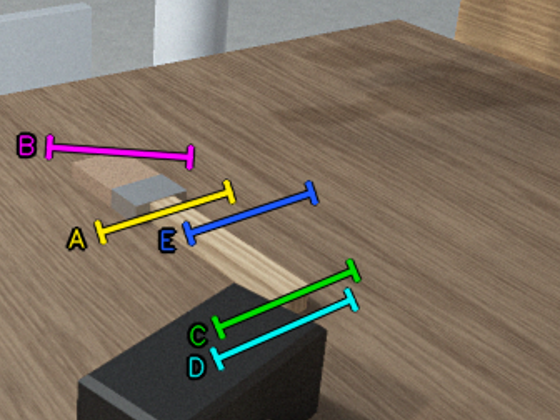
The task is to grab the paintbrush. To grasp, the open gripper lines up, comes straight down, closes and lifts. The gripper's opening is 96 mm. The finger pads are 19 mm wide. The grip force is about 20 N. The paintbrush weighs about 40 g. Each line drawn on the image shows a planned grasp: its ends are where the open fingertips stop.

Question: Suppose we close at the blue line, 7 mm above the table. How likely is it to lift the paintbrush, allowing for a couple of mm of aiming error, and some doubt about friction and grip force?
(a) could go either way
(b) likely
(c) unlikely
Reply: c
